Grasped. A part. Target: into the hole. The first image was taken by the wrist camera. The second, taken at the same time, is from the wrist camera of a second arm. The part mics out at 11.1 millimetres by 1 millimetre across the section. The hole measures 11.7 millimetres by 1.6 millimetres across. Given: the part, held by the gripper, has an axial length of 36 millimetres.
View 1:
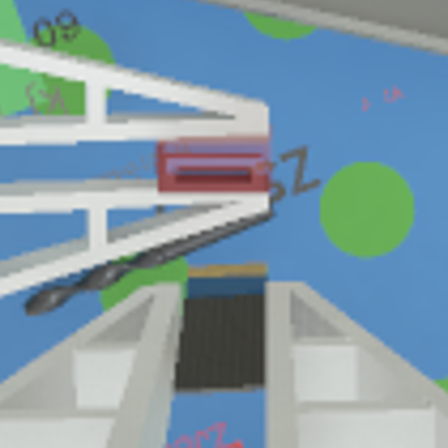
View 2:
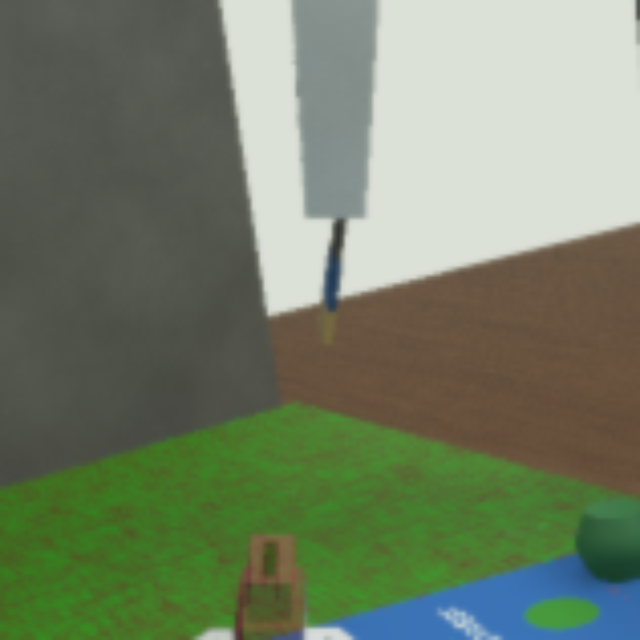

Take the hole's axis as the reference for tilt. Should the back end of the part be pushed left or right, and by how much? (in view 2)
Left, 8°
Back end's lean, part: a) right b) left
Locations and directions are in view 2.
a
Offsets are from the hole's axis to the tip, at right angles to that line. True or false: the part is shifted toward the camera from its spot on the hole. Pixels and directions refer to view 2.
False
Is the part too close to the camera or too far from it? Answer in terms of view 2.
Too far
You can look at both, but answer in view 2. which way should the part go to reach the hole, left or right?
left
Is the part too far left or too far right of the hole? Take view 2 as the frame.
right
